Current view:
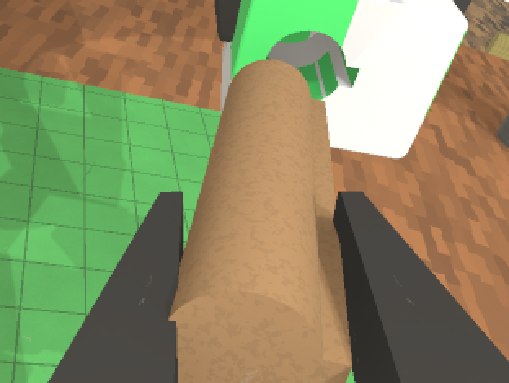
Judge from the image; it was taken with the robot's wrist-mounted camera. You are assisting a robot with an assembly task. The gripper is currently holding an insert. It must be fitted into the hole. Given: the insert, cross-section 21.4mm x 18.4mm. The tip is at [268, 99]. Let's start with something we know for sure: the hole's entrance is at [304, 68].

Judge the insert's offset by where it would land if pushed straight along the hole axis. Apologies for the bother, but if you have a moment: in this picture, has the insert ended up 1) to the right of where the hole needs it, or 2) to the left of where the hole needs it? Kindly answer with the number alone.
2
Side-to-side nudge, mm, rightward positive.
9.0 mm
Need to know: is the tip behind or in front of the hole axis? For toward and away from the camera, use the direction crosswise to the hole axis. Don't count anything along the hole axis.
behind
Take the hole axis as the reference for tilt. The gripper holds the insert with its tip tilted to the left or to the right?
The tip is tilted to the right.
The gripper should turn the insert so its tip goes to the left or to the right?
So the tip goes to the left.
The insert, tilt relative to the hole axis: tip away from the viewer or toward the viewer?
away
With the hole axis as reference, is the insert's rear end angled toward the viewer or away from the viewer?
toward
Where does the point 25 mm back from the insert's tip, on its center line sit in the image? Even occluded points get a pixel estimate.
[263, 147]
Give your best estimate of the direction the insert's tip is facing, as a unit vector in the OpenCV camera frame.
[0.13, -0.47, 0.87]
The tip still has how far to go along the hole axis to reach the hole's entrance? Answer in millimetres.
9.6 mm
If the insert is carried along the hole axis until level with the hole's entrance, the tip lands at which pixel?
[266, 78]
